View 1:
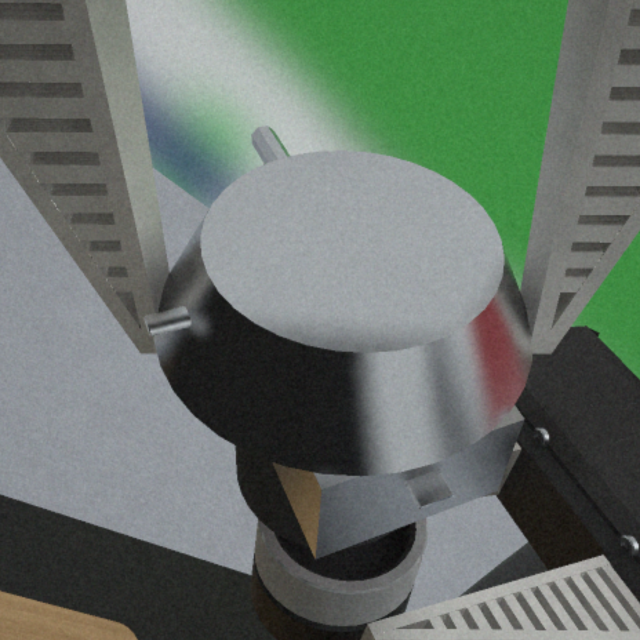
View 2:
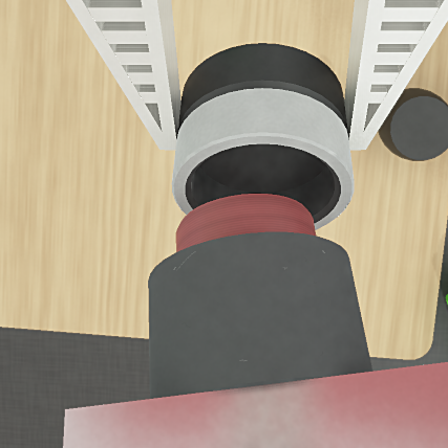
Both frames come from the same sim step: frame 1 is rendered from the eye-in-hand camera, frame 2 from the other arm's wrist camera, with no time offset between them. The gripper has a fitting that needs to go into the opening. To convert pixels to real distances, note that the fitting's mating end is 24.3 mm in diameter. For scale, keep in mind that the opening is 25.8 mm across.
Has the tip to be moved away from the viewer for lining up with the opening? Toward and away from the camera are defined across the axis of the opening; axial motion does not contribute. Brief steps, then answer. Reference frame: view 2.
View 2: tip at [244, 225], opening at [263, 193]
View 1: tip at [328, 491], opening at [344, 518]
Let g be the gap along the axis, d the offset away from view 2's camera, and s the offset to the right in view 2
s ≈ -3.2 mm
In view 2 it looks 5.5 mm out along the axis: 0.81 g + 0.58 d + 0.01 s = 5.5
In view 1 it looks 4.1 mm out along the axis: 0.64 g - 0.42 d - 0.65 s = 4.1
Solving: g = 4.9 mm, d = 2.7 mm
Answer: No
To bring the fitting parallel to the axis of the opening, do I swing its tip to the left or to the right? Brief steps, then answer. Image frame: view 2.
Tip at [244, 225]
30 mm back along its center line: [264, 406]
If it were straight, that would be at [241, 400]
The difference has a component of 23.5 px to the right
At about 6.78 px/mm, that's 23.5 / 6.78 = 3.5 mm
Its back end leans asin(3.5 / 30) = 7° that way, so its tip points to the left
Answer: Right
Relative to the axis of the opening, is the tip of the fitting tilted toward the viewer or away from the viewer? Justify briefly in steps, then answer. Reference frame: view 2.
If it were straight, the fitting would be seen about 57° from end-on
It's seen about 65° from end-on
Its back end leans 65 - 57 = 8° away from the viewer, so its tip points toward the viewer
Answer: Toward
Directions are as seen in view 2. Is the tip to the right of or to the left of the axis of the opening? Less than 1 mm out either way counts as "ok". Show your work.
Tip at [244, 225], opening at [263, 193]
Gap along the axis ≈ 4.9 mm
Pushed straight in, it lands at [244, 202]
Its miss has a component of 18.0 px to the left
Scale that way ≈ 5.55 px/mm
Offset = 18.0 / 5.55 = 3.2 mm
Answer: Left
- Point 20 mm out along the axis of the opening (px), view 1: [360, 445]
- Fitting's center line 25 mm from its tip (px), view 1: [336, 410]
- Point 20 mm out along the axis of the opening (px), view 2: [263, 297]
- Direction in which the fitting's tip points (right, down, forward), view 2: [-0.12, -0.83, 0.55]
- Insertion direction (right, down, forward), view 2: [0.00, -0.76, 0.65]
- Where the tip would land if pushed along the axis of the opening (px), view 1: [325, 508]
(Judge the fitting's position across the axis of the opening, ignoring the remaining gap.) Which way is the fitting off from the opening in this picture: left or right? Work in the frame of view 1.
left
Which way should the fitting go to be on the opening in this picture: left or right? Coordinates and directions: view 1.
right
